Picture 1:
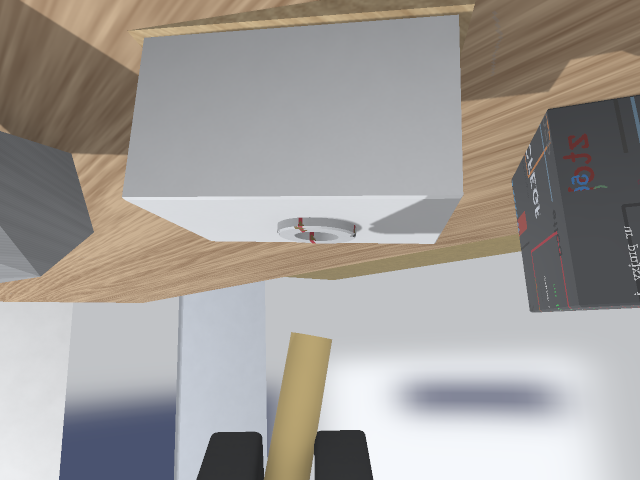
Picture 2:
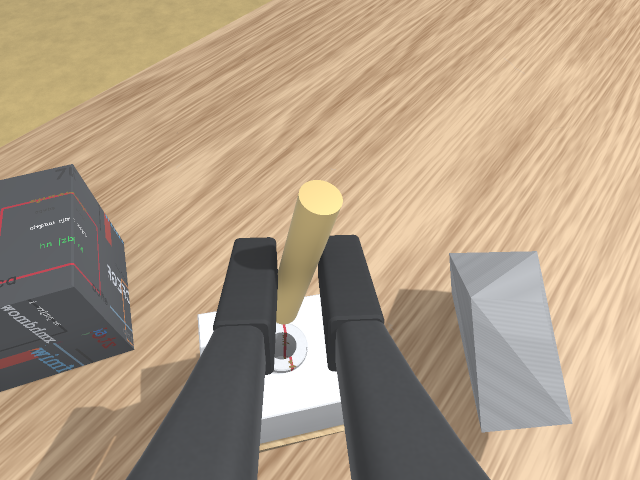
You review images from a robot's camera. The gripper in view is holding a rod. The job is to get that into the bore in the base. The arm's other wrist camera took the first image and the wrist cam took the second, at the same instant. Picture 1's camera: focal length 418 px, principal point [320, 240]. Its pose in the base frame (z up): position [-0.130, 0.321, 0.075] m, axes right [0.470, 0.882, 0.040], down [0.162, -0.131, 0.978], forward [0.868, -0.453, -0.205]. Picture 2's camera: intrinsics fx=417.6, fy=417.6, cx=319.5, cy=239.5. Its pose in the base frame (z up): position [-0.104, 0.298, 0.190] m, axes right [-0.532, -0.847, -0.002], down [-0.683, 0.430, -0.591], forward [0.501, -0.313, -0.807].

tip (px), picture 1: [311, 335]
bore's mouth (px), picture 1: [316, 236]
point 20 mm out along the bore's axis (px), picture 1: [312, 330]
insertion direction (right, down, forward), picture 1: [0.04, -0.98, 0.19]
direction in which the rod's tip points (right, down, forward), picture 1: [0.17, -0.95, 0.25]
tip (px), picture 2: [283, 310]
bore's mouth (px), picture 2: [282, 345]
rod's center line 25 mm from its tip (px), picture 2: [296, 269]
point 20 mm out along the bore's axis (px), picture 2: [282, 318]
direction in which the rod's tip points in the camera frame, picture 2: [-0.21, 0.55, 0.81]
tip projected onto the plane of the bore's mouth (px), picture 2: [282, 339]
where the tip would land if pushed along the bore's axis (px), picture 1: [316, 238]
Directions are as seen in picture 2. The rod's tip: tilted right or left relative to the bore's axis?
left
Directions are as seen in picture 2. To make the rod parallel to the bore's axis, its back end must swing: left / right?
left
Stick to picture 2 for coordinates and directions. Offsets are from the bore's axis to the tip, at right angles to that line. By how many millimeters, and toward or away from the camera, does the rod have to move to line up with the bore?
2.1 mm toward the camera.
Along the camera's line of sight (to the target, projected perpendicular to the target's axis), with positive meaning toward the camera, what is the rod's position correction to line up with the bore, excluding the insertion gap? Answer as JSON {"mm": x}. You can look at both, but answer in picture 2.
{"mm": 2.1}
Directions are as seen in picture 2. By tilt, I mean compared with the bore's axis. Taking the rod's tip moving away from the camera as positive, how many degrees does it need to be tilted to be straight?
-3°
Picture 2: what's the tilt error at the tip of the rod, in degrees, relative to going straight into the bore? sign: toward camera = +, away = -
-3°
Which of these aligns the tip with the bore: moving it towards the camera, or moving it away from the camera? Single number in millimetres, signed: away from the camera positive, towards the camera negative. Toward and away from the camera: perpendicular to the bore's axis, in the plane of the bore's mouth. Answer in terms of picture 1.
-2.1
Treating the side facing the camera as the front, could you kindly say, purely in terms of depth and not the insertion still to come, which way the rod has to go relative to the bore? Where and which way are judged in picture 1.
Toward the front
